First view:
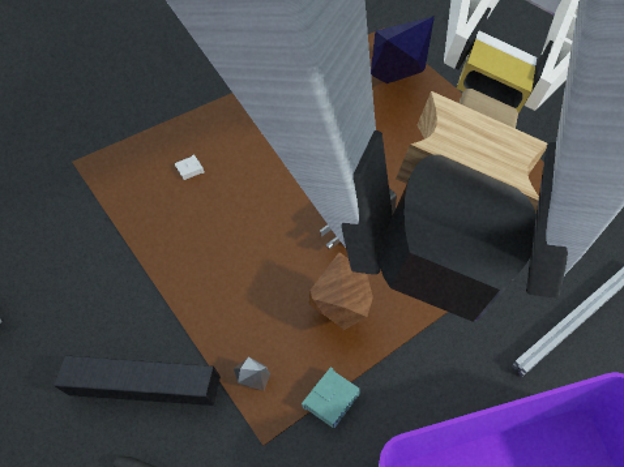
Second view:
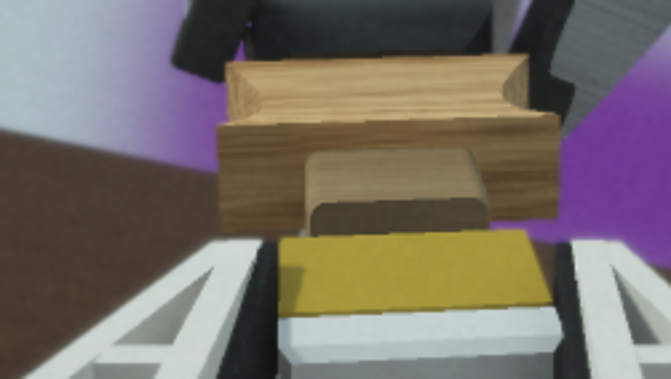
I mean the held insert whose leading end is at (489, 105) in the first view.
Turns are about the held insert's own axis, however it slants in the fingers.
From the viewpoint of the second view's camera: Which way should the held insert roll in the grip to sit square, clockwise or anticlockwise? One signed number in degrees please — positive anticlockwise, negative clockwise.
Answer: -23.2
